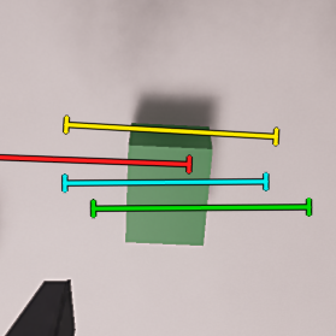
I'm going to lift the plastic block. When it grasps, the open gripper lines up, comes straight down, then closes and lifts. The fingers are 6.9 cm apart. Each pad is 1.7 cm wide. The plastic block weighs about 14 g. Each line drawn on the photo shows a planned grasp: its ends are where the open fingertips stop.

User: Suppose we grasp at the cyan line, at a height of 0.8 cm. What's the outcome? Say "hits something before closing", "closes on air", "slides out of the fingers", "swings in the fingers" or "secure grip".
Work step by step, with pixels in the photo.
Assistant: Open fingertips: (64, 183) and (265, 181)
Way in: clear.
The fingers overlap it by 0.8 cm from their tips.
Width at the pads: 2.7 cm
Once gripped, the pads press on it head-on.
Weight: about 14 g
Center of mass: (167, 184), 0.1 cm horizontally from the middle of where it's gripped
The pads can hold that.
Answer: secure grip
